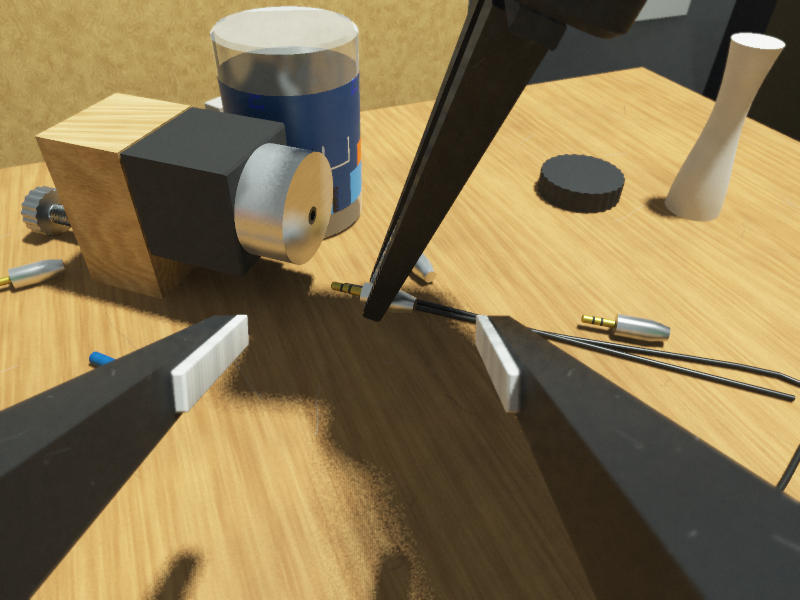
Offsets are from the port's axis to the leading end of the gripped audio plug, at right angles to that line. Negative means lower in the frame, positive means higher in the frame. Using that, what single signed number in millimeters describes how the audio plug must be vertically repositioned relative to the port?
+25.8 mm
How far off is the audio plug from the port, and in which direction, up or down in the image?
25.8 mm down
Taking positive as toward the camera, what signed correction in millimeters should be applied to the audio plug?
+3.3 mm
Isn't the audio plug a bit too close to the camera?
No
